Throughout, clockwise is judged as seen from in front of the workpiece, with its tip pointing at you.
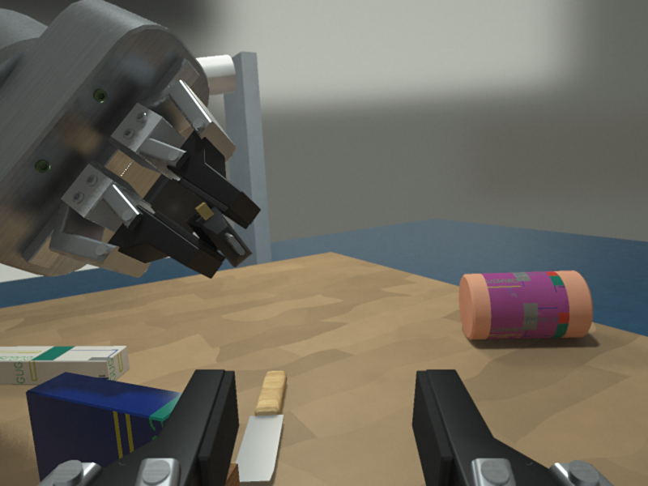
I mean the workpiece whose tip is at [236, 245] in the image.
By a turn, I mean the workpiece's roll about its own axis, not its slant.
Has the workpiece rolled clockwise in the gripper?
Yes
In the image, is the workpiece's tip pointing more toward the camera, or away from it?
Toward
